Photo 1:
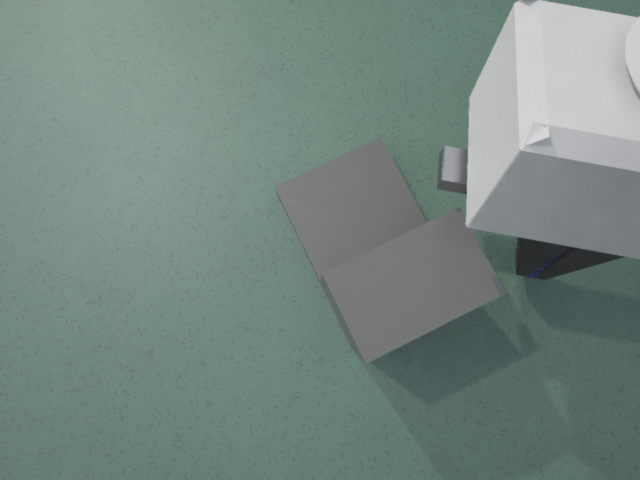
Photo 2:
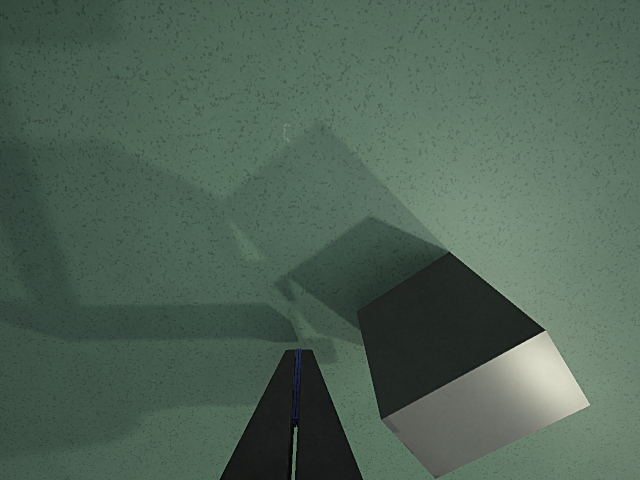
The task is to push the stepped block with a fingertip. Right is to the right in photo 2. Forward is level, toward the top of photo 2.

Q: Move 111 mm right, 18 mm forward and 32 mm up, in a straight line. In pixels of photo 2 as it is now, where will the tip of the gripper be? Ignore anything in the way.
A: (625, 375)

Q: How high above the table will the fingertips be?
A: 39 mm

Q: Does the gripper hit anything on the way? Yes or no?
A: Yes
